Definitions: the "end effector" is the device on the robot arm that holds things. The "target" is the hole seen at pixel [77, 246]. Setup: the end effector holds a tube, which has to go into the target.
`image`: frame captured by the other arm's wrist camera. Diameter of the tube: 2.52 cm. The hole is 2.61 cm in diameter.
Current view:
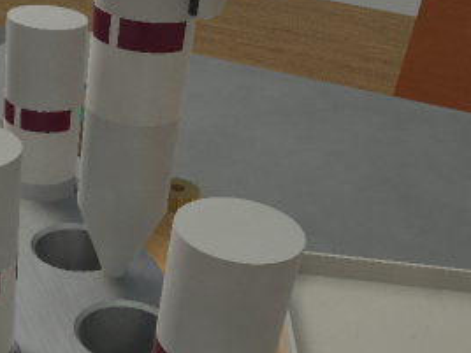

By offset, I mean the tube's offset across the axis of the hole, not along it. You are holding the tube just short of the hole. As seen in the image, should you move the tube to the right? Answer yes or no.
No
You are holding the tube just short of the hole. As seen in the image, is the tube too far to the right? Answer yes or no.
Yes
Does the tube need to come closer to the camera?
No.
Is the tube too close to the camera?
Yes.
